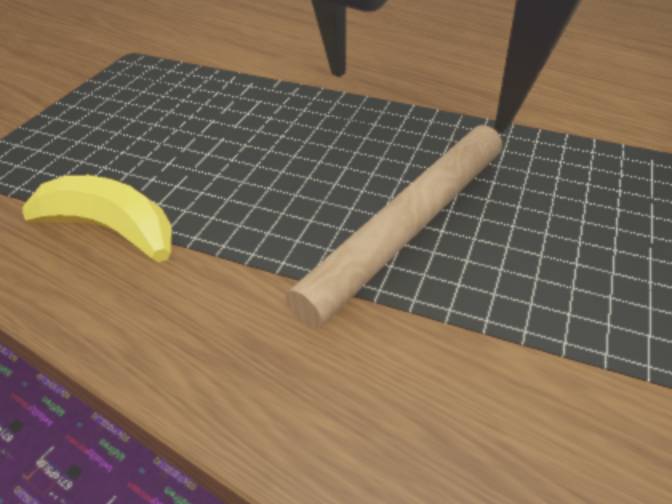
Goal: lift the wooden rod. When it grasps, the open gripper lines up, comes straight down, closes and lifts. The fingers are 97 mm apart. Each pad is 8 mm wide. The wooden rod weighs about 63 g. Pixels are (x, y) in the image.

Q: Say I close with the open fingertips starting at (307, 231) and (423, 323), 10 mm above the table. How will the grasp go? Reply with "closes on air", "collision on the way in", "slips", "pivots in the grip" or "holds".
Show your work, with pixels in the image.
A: Way in: clear.
The fingers overlap it by 16 mm from their tips.
Width at the pads: 27 mm
Once gripped, the pads press on it about 10° from head-on.
Weight: about 63 g
Center of mass: (408, 212), 57 mm horizontally from the middle of where it's gripped
The pads can hold that.
Answer: holds
